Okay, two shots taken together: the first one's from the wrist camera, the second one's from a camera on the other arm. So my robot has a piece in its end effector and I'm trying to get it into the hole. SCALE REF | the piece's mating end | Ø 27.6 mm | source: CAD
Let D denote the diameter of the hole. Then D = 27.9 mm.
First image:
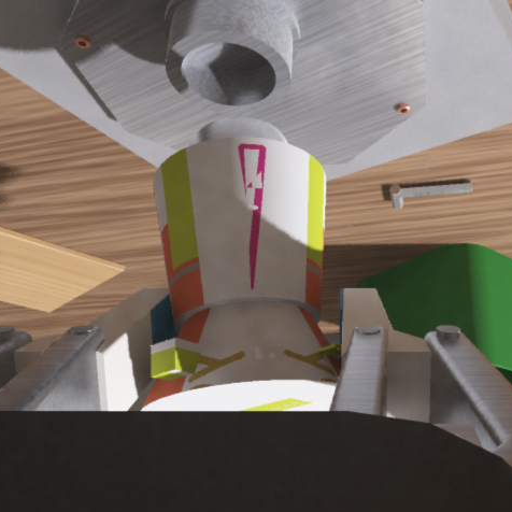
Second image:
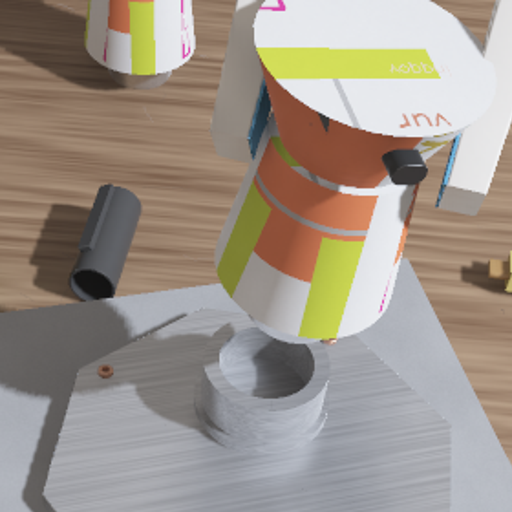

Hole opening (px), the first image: (229, 76)
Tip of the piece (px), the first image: (239, 145)
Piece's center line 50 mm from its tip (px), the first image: (248, 310)
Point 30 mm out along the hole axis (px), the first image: (221, 161)
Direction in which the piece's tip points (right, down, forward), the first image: [-0.11, -0.91, 0.40]
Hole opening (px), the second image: (266, 361)
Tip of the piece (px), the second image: (291, 306)
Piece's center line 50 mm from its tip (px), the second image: (343, 151)
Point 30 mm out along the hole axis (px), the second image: (279, 283)
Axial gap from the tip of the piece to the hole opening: 24.2 mm
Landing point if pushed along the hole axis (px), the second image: (281, 367)
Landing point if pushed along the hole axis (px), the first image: (244, 78)
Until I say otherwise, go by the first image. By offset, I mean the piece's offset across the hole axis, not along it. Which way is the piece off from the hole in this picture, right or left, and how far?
Right, 4.6 mm
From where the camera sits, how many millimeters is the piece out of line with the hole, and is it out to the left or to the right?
4.6 mm, to the right
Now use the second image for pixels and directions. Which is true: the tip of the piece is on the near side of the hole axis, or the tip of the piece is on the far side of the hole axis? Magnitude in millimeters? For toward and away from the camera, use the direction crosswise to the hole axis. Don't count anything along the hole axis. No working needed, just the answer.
Near side, 1.4 mm
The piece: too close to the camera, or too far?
Too close
